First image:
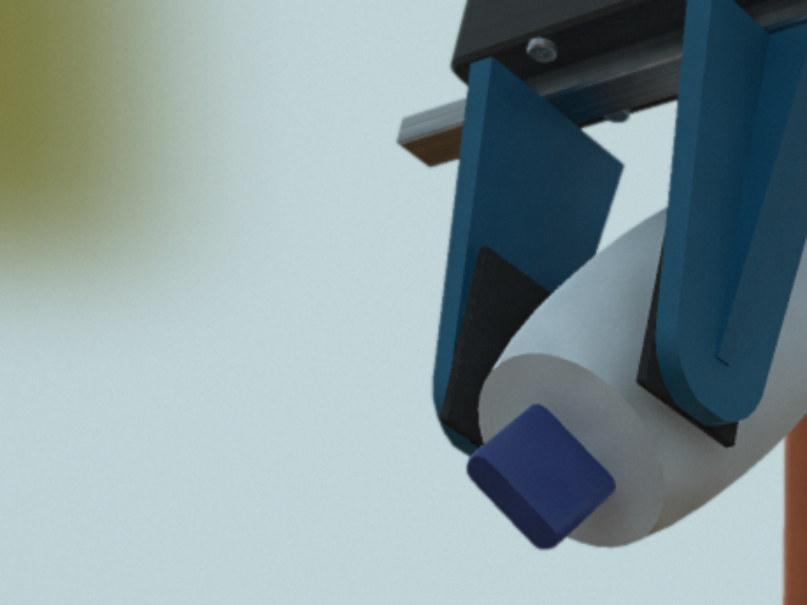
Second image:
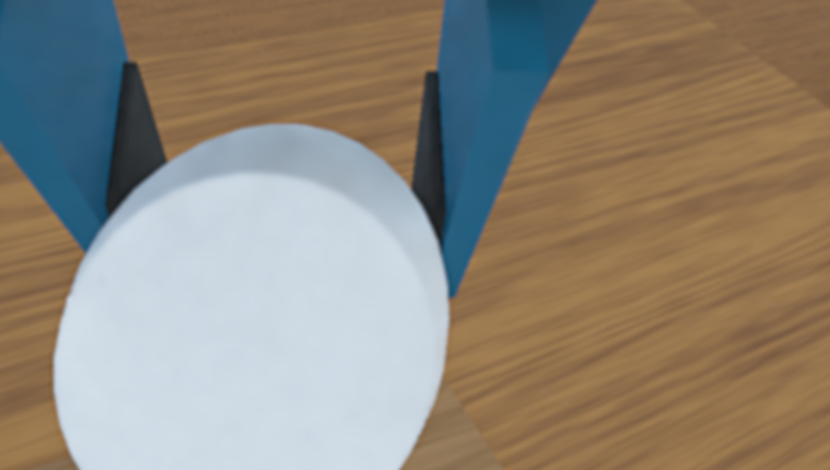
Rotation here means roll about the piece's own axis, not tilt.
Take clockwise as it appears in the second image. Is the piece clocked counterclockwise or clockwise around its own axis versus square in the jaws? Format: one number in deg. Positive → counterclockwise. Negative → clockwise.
-28

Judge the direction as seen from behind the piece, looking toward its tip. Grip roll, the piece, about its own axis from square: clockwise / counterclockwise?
clockwise

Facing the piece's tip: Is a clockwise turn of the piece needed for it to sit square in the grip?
yes

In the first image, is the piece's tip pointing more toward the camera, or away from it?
toward

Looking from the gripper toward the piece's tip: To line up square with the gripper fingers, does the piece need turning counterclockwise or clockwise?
counterclockwise
